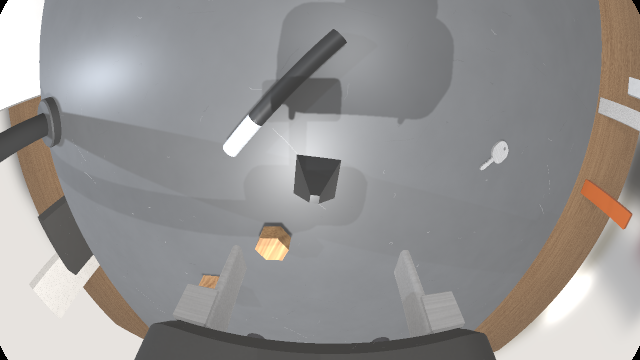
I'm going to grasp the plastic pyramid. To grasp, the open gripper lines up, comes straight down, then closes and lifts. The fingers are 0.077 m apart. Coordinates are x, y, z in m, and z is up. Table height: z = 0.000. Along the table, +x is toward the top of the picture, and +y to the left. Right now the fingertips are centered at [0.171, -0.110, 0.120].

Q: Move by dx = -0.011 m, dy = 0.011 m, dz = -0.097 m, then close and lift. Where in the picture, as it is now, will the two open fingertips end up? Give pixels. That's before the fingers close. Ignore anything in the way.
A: [267, 186] and [353, 189]

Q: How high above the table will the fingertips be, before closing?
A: 0.023 m

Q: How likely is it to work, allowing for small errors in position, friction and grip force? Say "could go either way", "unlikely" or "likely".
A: likely
